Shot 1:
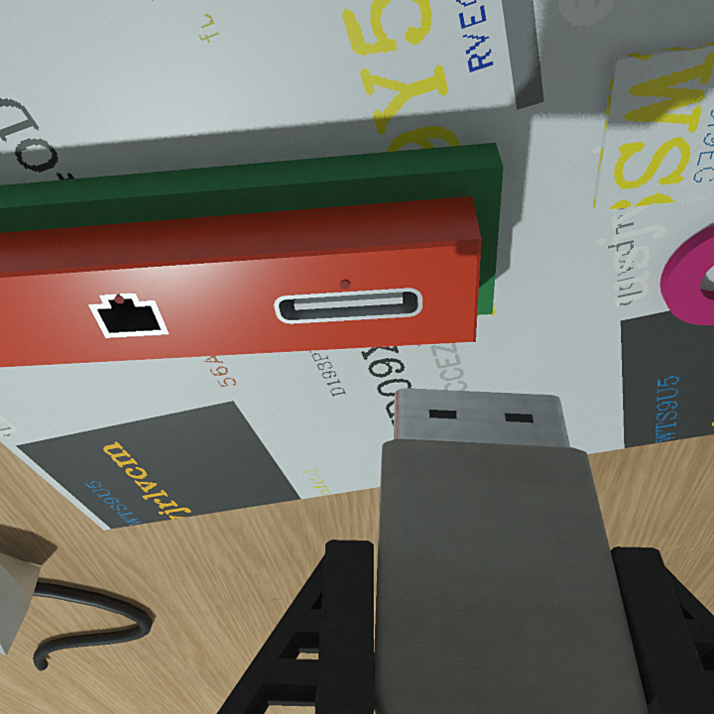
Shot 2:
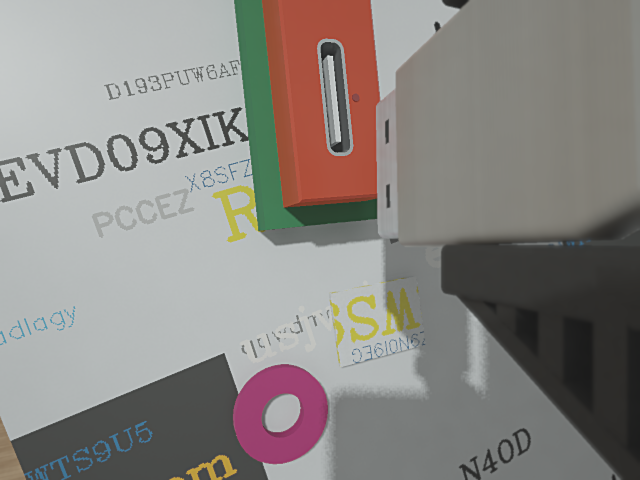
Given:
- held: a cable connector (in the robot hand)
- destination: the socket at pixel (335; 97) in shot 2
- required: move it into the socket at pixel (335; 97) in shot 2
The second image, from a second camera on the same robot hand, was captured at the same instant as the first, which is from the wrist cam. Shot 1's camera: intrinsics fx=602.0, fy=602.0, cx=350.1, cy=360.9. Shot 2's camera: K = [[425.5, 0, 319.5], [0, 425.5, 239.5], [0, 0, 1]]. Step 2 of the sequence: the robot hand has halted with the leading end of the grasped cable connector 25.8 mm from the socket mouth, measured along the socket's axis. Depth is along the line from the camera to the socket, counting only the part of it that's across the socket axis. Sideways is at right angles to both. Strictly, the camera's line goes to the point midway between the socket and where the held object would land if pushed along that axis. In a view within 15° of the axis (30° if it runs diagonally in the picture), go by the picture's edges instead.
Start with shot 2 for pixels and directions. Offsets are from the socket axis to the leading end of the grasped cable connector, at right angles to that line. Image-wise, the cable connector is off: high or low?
Low
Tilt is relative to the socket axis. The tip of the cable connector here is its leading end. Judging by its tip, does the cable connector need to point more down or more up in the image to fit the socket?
up
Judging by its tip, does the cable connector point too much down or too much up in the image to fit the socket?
down
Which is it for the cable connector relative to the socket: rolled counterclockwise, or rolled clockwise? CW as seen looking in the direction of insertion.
clockwise
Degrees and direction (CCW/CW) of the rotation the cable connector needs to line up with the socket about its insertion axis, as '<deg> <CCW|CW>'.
6 CCW
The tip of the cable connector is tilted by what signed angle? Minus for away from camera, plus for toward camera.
-2°
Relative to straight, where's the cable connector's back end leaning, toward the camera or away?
It's leaning toward the camera.
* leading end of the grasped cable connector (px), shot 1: [476, 399]
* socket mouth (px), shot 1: [348, 306]
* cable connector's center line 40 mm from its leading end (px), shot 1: [499, 648]
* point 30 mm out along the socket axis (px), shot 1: [341, 419]
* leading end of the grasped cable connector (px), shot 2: [387, 170]
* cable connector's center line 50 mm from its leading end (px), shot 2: [626, 60]
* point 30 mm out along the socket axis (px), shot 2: [392, 47]
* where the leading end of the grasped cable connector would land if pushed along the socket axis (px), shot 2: [339, 186]
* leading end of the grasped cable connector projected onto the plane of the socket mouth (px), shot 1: [461, 304]
